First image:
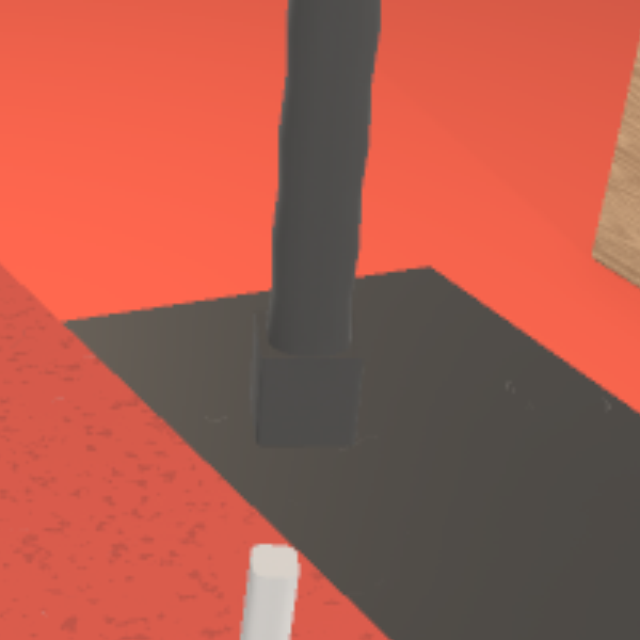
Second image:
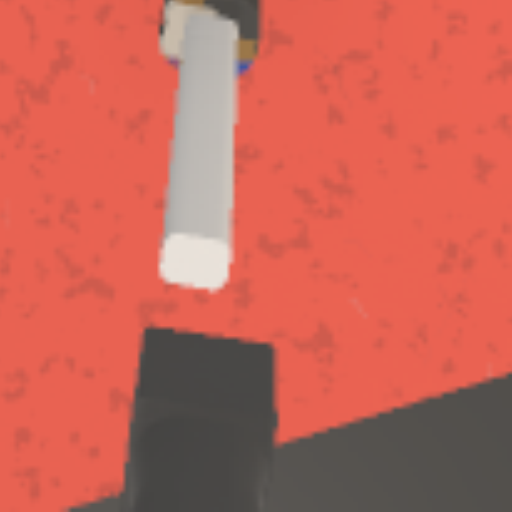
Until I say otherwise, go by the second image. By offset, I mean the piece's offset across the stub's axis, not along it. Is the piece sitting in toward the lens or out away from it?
out

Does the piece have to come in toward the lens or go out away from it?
in

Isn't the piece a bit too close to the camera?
No

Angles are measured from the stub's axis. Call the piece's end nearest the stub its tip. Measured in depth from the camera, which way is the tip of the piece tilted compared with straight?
Away from the camera

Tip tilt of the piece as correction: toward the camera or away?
As correction, the tip should be tilted 3° toward the camera.

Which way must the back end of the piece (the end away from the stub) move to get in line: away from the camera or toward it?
Away from the camera

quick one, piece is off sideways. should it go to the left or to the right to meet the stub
to the left

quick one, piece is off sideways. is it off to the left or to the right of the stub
to the right
